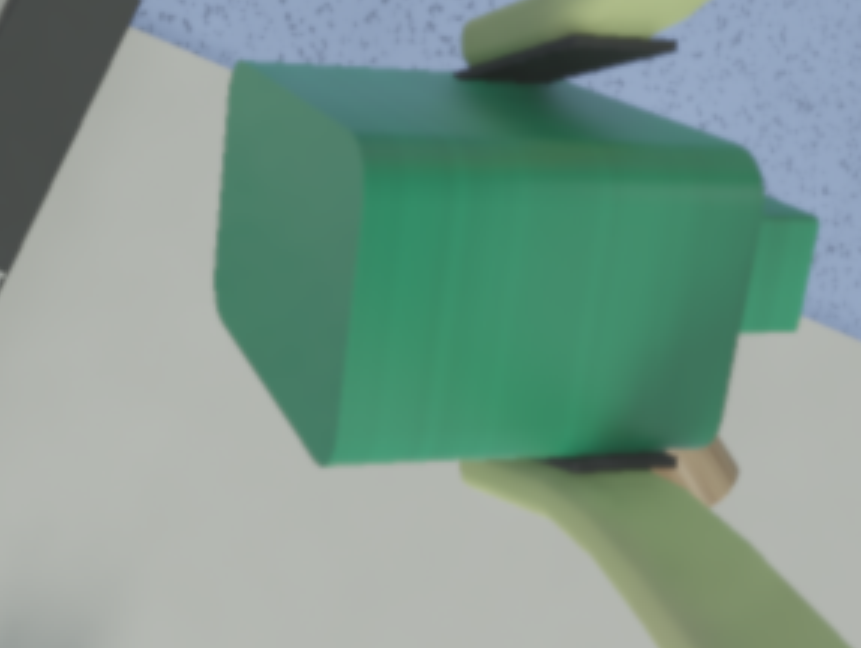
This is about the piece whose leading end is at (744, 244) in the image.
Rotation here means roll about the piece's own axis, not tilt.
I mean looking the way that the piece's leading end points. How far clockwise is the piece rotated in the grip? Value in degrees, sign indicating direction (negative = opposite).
17
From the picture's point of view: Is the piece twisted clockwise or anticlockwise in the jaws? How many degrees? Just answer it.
17° clockwise
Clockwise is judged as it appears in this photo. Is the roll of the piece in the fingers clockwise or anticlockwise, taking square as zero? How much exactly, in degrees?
17° clockwise
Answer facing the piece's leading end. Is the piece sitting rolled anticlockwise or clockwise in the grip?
anticlockwise
